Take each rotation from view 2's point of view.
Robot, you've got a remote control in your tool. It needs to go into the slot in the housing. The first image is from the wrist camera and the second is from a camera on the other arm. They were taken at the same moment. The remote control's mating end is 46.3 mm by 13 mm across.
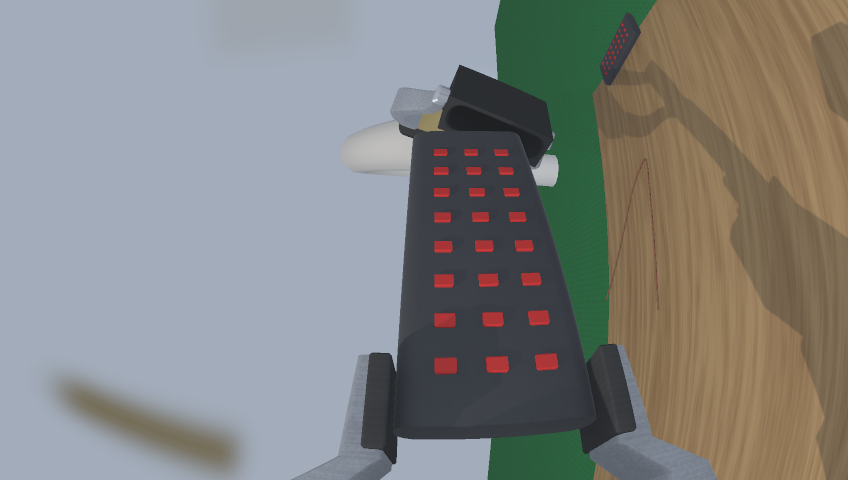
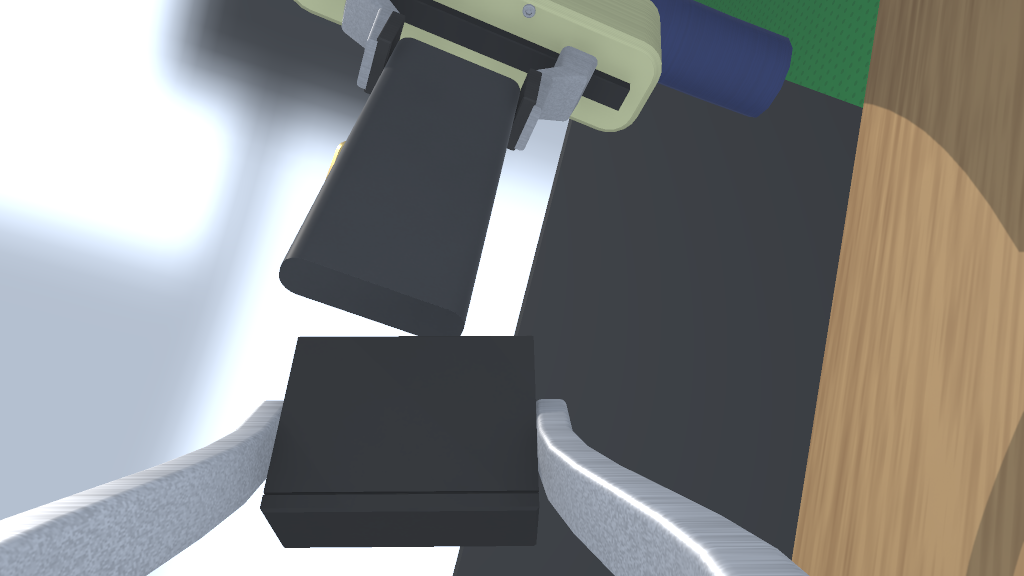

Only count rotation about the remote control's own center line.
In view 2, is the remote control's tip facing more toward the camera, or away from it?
Toward
